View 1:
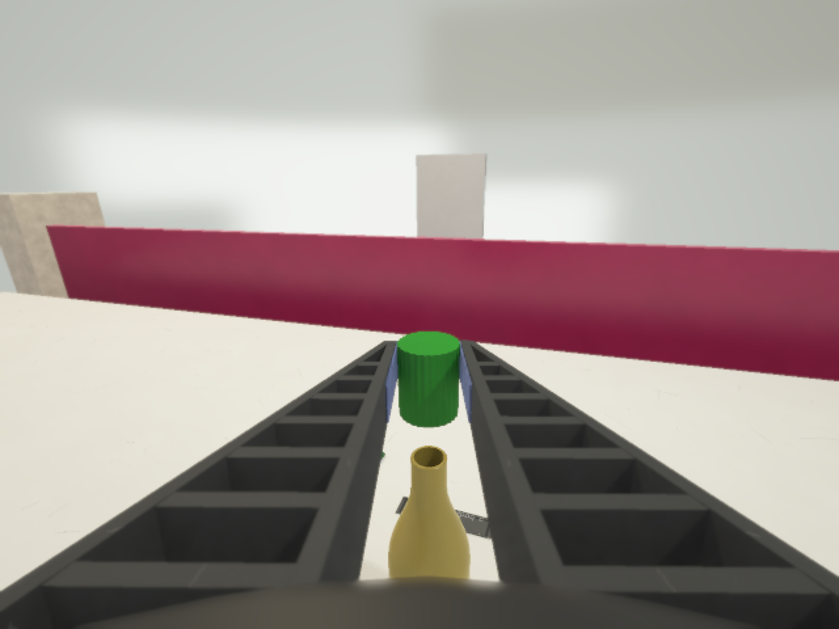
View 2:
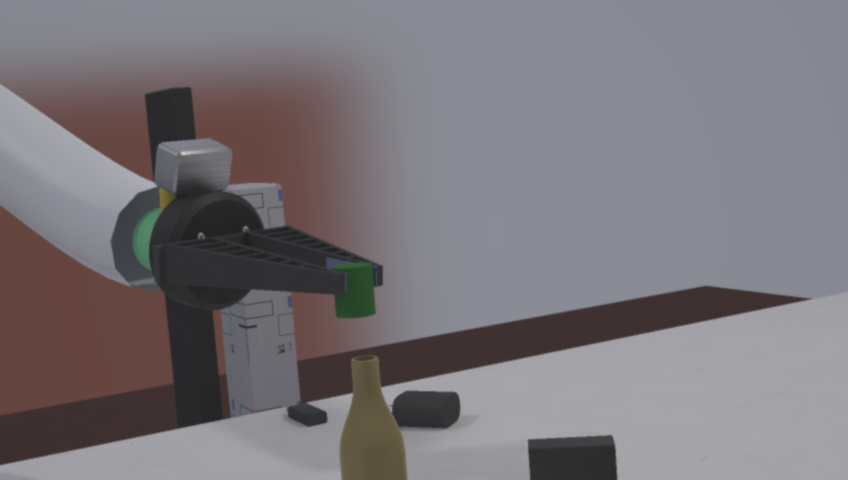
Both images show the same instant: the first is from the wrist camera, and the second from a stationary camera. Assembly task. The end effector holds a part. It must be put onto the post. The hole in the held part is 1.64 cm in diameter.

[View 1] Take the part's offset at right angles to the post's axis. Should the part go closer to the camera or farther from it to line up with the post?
Farther

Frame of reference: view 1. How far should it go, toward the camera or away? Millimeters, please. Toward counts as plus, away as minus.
-4.2 mm
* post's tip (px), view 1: (428, 456)
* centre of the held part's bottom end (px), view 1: (428, 410)
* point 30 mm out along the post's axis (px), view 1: (428, 391)
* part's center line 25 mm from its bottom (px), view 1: (428, 349)
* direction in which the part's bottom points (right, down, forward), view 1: [0.01, 0.94, 0.33]
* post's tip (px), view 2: (364, 358)
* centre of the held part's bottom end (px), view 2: (355, 314)
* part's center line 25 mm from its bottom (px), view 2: (352, 270)
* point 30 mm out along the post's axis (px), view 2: (360, 304)
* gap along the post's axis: 24.1 mm
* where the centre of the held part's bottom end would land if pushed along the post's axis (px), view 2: (359, 357)
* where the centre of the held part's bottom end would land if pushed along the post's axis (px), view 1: (428, 463)

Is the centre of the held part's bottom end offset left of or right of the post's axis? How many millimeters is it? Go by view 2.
left, 2.8 mm

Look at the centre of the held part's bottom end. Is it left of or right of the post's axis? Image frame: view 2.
left
